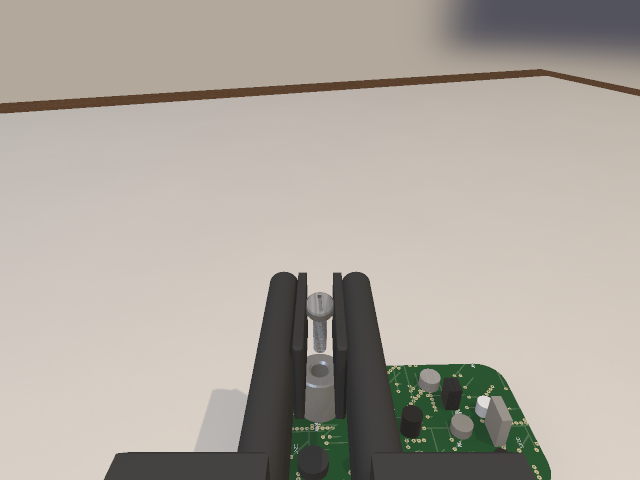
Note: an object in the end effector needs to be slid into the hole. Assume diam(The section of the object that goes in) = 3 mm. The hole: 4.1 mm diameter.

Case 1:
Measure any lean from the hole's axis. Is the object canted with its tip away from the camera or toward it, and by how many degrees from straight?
Tip away from the camera, 18°
